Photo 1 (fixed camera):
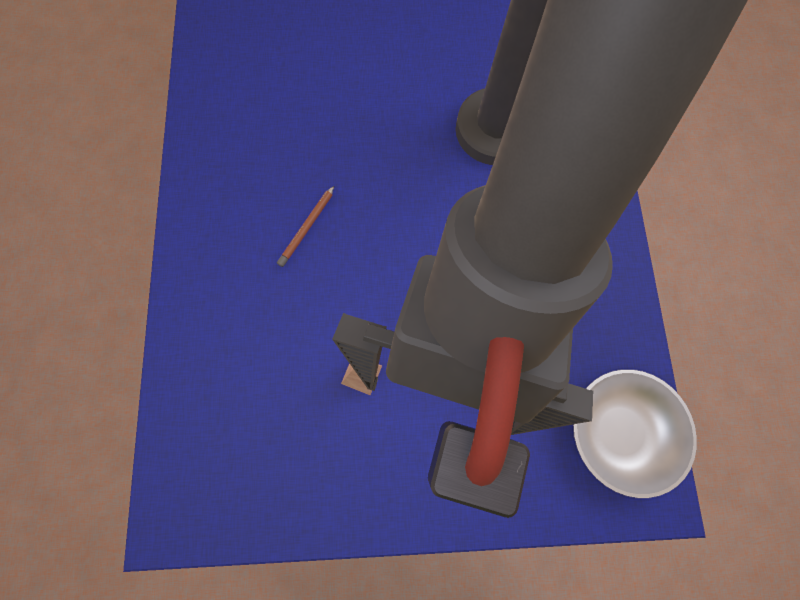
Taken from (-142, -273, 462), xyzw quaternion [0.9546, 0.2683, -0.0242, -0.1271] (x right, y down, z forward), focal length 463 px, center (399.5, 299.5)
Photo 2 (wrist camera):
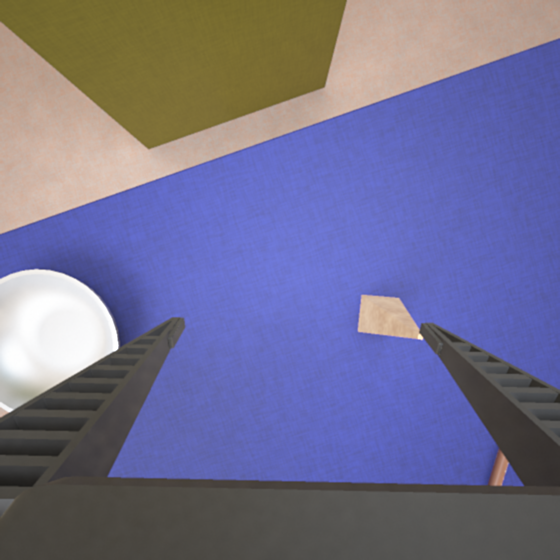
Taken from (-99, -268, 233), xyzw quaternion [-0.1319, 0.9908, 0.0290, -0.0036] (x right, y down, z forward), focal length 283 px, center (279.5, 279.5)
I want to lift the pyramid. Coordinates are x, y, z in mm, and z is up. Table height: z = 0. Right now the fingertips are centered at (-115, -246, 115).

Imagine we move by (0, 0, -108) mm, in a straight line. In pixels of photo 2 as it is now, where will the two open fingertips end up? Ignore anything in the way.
(230, 294) and (353, 297)

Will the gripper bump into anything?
Yes.
